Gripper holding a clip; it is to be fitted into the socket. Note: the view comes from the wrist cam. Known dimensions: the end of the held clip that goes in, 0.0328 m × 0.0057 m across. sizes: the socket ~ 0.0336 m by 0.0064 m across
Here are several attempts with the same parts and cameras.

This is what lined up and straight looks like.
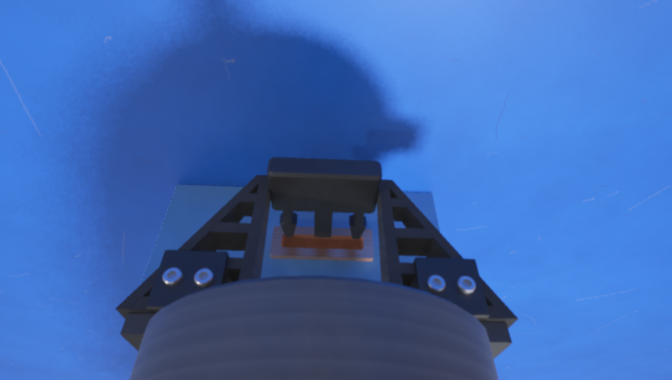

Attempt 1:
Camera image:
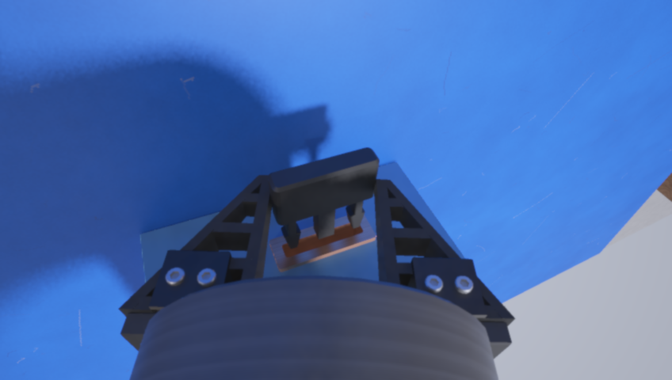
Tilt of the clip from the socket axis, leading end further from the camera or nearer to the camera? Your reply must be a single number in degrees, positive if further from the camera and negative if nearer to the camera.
0

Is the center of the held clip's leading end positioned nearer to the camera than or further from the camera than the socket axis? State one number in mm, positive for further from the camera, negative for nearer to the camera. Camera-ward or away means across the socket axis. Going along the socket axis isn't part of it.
0.2

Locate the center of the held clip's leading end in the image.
(323,231)

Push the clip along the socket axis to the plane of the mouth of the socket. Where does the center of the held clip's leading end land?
(323,238)

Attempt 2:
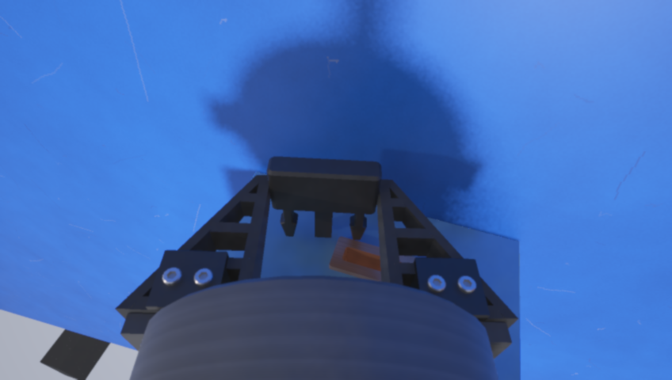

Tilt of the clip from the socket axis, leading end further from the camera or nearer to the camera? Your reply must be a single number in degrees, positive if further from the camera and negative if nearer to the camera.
0

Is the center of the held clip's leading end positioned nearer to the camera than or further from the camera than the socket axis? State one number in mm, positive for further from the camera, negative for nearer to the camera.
8.5

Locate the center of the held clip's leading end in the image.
(323,232)

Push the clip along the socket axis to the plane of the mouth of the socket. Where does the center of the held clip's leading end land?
(323,235)

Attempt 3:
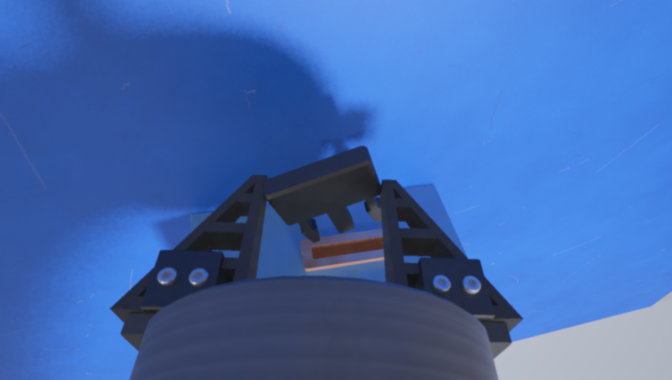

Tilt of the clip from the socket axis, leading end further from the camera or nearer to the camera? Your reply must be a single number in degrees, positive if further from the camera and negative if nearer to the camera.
7

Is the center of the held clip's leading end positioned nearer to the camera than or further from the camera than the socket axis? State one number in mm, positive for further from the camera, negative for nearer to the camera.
-0.6

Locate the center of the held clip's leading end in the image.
(346,225)

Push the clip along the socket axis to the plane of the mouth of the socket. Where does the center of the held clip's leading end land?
(343,247)
